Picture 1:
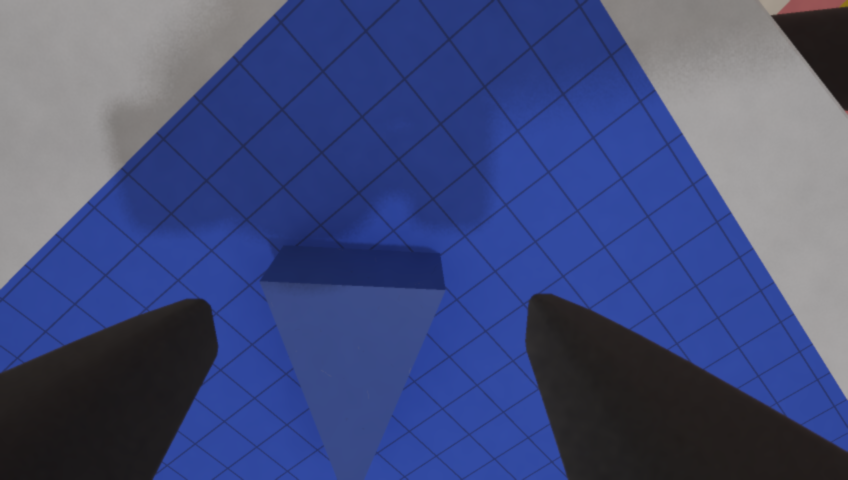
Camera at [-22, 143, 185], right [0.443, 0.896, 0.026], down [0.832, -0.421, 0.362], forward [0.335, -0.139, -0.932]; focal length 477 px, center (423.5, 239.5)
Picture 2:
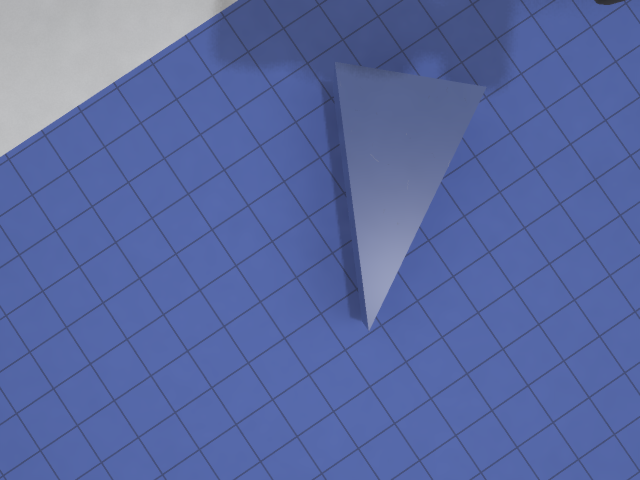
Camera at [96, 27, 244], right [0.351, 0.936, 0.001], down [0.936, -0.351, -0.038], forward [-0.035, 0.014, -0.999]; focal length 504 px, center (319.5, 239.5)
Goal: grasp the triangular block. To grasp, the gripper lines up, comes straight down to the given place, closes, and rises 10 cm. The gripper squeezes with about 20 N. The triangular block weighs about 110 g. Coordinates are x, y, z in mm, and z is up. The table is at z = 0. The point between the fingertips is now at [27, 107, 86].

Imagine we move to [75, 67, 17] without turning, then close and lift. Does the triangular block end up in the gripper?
Yes
